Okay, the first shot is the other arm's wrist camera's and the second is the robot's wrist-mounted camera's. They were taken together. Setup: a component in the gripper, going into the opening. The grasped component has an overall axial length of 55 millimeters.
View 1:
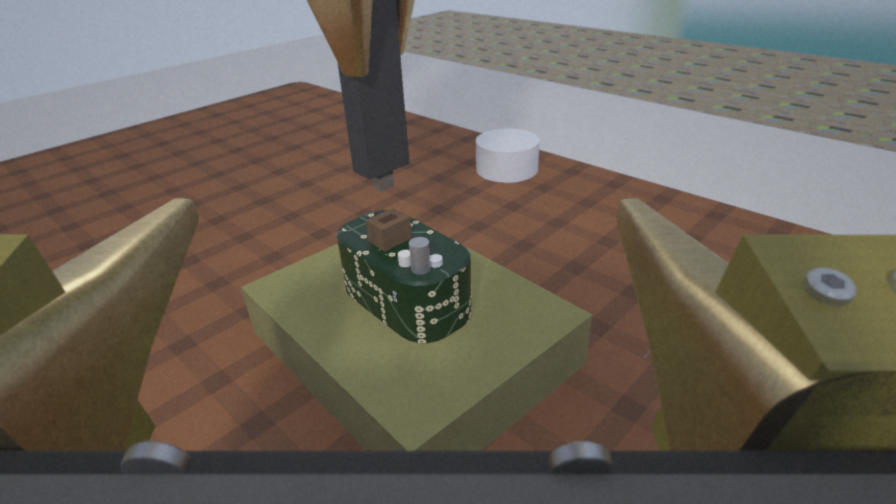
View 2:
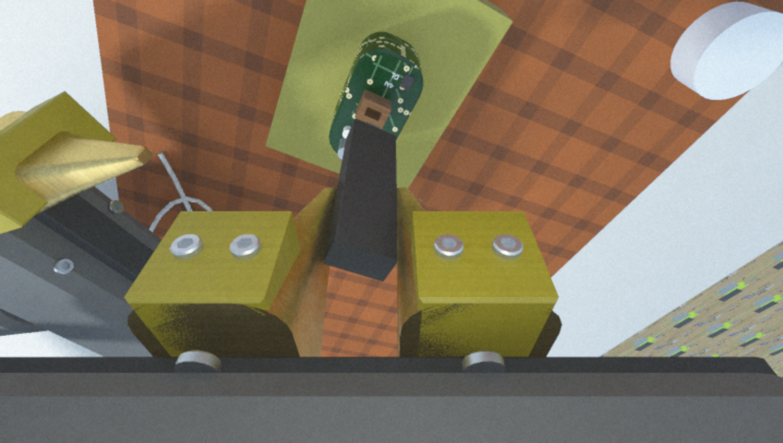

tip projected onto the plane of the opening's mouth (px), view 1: x=387, y=218
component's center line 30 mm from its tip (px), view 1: x=370, y=72
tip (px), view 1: x=384, y=187
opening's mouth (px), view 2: x=373, y=114
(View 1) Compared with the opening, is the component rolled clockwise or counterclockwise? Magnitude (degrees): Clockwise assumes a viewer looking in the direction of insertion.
0°
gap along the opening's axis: 0.9 cm
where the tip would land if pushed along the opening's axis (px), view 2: x=372, y=114
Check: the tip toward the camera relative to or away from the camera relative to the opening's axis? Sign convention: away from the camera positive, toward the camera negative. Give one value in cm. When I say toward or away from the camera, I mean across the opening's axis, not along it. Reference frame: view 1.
0.0
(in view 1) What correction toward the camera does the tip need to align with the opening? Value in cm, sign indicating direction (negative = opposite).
0.0
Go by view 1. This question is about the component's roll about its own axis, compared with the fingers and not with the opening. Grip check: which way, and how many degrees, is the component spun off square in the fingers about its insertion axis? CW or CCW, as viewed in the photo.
CW 25°
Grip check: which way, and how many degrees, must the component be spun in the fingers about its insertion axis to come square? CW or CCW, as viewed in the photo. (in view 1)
CCW 25°
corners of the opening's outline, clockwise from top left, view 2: x=367, y=106, x=382, y=113, x=378, y=121, x=363, y=114
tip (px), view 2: x=371, y=128
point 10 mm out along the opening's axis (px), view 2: x=372, y=128
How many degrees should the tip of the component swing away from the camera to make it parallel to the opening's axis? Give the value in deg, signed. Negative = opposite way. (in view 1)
0
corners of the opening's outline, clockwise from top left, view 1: x=376, y=220, x=391, y=213, x=398, y=217, x=383, y=224
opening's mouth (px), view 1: x=387, y=218
